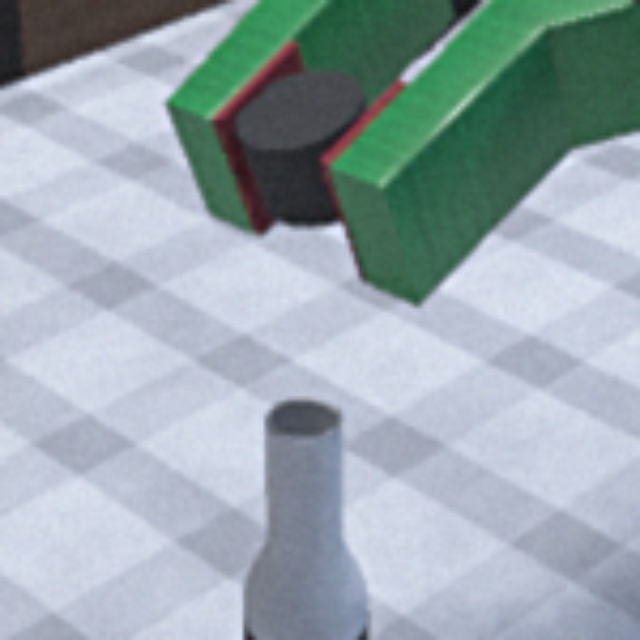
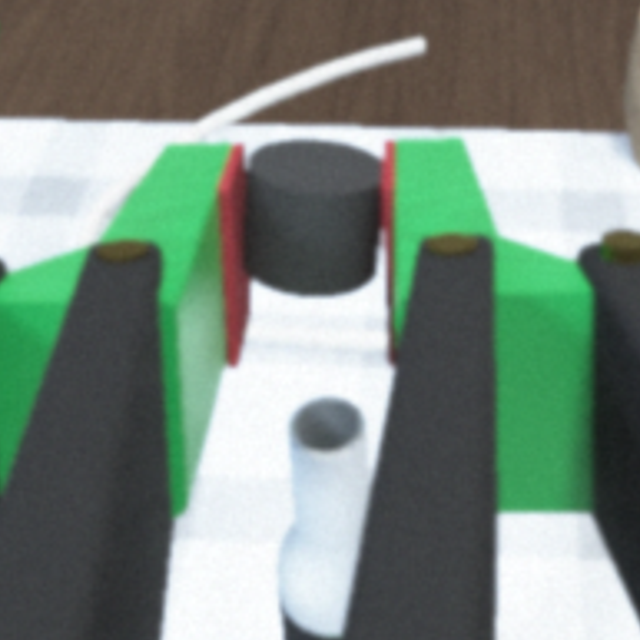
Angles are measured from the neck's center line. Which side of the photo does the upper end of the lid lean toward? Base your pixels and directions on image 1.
The left.
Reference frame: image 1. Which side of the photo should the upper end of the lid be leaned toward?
The right.
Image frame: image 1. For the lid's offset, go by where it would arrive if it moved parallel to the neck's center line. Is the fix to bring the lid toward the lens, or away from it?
Toward the lens, 3.2 mm.
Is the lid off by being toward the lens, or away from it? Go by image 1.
Away from the lens, 3.2 mm.
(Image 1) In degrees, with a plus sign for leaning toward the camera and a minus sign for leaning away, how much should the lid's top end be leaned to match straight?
-9°
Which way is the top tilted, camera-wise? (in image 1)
Toward the camera.
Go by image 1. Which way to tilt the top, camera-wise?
Away from the camera.
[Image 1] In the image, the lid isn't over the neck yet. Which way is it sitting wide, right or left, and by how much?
Right, 3.1 mm
